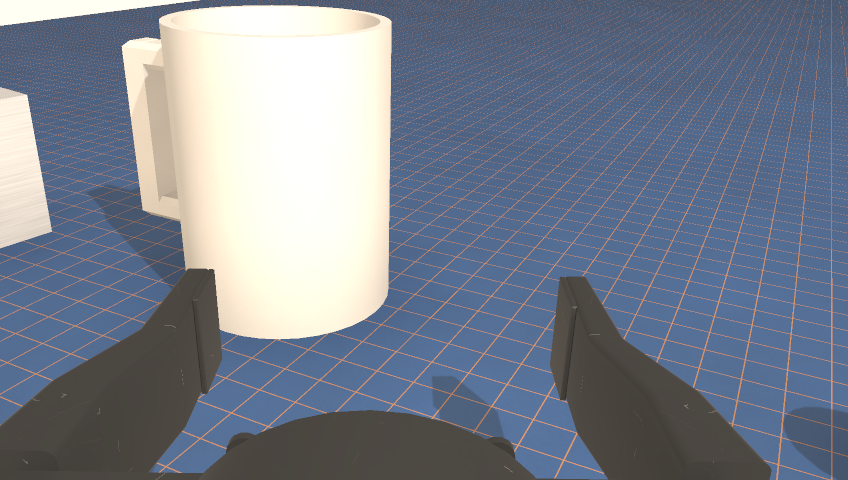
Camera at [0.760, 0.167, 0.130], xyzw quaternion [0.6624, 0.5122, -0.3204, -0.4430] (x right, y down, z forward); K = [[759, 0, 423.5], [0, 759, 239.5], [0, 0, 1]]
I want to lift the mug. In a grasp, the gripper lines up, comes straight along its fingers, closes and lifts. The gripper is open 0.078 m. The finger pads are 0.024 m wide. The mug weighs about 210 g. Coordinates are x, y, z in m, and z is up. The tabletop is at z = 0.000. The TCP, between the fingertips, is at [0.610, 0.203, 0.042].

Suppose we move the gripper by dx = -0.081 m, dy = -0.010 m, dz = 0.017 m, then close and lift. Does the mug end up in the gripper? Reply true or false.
false

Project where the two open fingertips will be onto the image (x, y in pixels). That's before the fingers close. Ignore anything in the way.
[172, 145] and [422, 152]

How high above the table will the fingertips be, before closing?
0.059 m

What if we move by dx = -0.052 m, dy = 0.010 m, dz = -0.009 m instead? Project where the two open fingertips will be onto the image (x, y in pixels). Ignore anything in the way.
[248, 253] and [508, 259]

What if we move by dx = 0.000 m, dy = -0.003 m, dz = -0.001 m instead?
[206, 318] and [542, 325]

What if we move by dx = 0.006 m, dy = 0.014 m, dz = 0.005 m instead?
[282, 302] and [624, 309]

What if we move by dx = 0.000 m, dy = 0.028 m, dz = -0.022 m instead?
[340, 378] and [646, 384]

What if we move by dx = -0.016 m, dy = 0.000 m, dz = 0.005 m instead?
[214, 265] and [529, 272]

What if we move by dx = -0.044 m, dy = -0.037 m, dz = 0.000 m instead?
[71, 252] and [361, 258]

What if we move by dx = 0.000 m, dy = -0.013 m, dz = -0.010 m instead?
[164, 359] and [499, 365]
